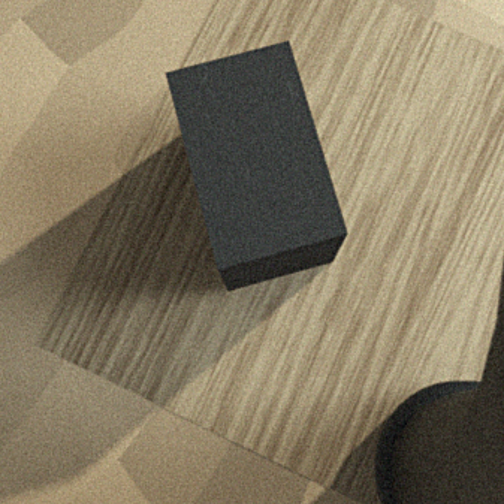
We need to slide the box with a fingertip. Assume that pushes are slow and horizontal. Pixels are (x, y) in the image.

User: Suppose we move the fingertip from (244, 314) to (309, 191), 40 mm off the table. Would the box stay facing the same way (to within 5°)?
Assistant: No

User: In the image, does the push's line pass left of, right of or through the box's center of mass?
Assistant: Right of it
